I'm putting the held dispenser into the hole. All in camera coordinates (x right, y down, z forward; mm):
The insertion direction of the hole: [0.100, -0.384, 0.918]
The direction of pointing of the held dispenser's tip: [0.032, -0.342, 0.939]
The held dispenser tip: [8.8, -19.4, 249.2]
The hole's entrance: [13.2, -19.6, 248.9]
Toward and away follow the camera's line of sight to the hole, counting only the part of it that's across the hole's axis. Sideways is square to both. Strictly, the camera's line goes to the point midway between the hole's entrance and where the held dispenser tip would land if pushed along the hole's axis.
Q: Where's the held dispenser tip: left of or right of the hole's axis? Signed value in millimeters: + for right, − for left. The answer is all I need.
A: -4.3
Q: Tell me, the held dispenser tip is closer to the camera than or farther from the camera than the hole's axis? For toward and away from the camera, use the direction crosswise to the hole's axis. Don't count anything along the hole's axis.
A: farther
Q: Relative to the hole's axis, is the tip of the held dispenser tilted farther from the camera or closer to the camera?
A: farther
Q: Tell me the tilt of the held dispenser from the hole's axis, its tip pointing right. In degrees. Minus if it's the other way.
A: -3
